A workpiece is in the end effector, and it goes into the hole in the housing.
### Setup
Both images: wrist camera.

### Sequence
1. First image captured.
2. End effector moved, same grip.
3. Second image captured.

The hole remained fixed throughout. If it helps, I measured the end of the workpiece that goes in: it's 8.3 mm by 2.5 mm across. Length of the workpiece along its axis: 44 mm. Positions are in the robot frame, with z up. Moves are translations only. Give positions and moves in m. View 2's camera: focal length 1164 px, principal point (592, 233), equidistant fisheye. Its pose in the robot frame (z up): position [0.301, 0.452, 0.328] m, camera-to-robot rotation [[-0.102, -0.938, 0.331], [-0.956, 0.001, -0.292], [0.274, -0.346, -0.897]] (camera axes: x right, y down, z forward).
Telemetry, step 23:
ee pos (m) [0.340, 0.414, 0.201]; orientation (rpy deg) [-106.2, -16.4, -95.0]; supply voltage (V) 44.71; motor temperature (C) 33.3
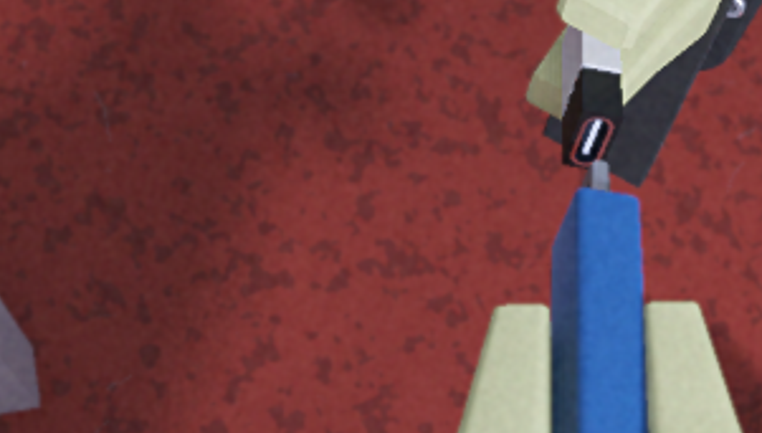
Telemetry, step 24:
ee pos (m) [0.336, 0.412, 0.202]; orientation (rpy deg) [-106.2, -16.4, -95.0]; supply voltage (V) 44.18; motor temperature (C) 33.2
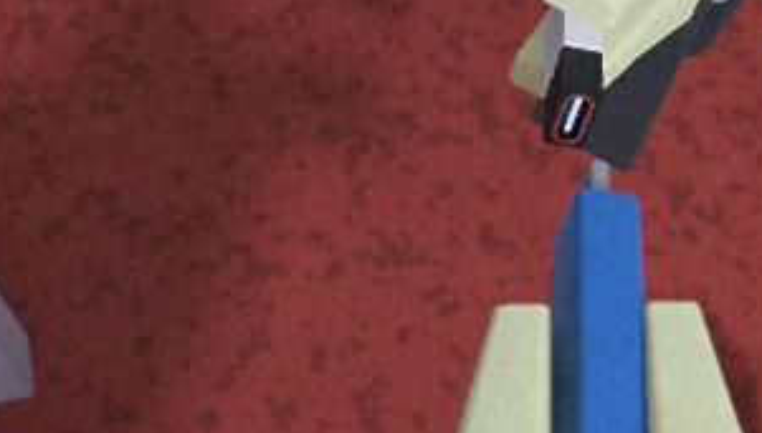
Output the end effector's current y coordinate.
0.412
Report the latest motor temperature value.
33.2 C
